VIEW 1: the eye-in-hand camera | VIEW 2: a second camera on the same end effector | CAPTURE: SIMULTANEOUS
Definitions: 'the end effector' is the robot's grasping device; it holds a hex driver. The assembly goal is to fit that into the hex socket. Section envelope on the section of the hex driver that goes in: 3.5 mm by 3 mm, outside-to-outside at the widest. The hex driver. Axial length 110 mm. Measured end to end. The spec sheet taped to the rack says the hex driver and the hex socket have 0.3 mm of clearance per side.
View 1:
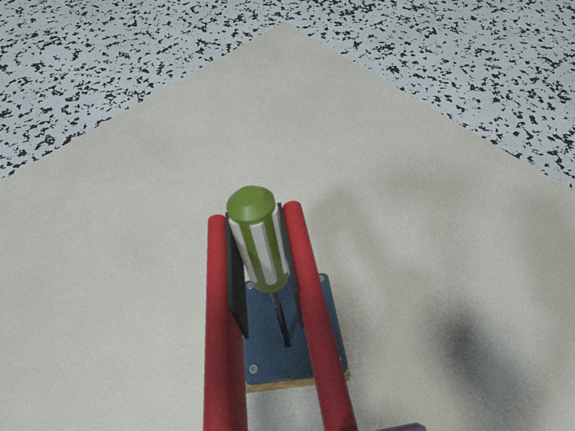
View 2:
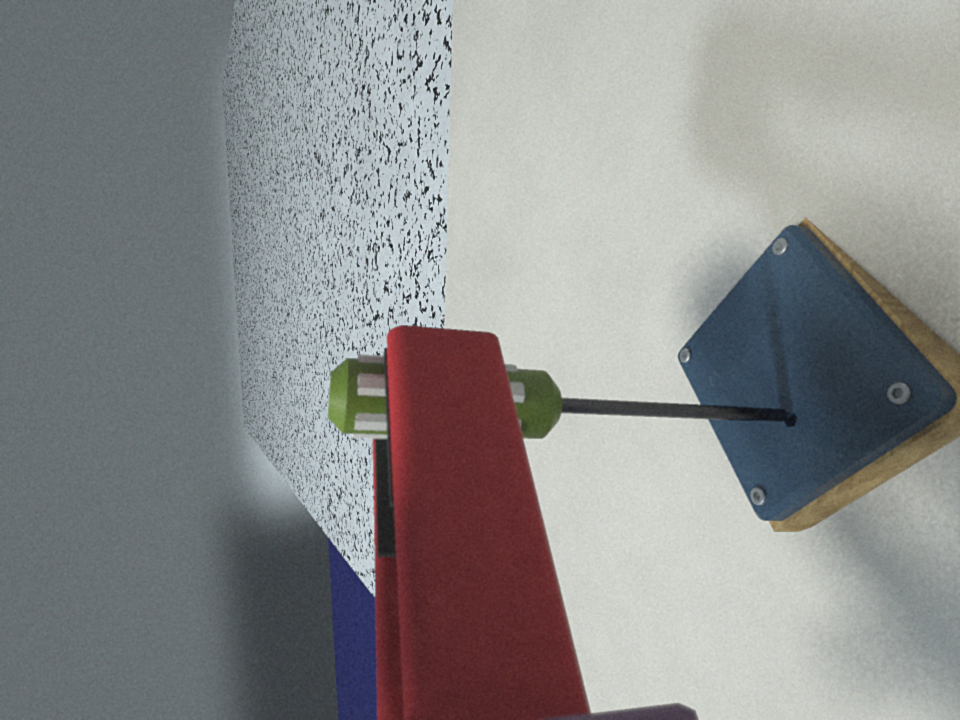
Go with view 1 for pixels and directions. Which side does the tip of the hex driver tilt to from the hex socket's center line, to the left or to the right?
right
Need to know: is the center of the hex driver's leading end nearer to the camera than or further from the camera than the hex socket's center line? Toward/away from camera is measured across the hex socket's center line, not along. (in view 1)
further
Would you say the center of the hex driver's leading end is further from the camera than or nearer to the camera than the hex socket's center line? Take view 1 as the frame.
further
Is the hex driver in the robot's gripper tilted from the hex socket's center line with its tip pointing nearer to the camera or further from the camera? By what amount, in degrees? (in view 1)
0.0°
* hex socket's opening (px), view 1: (287, 344)
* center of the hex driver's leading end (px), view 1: (287, 341)
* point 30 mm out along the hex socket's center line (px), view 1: (286, 319)
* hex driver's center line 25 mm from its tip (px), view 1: (281, 320)
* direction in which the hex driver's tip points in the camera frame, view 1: [0.11, 0.67, 0.73]
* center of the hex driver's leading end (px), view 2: (782, 415)
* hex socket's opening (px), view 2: (790, 419)
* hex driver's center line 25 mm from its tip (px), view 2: (697, 411)
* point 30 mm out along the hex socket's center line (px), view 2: (692, 409)
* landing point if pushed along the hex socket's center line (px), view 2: (787, 415)
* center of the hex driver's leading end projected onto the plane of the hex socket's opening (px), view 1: (287, 342)
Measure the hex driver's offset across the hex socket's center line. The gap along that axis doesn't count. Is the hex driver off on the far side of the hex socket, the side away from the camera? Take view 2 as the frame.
Yes
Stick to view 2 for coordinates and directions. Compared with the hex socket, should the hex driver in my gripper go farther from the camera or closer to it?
It should go closer to the camera.
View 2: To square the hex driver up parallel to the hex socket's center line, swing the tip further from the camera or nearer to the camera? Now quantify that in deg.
3.5° further
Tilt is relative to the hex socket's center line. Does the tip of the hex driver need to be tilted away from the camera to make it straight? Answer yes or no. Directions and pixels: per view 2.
yes
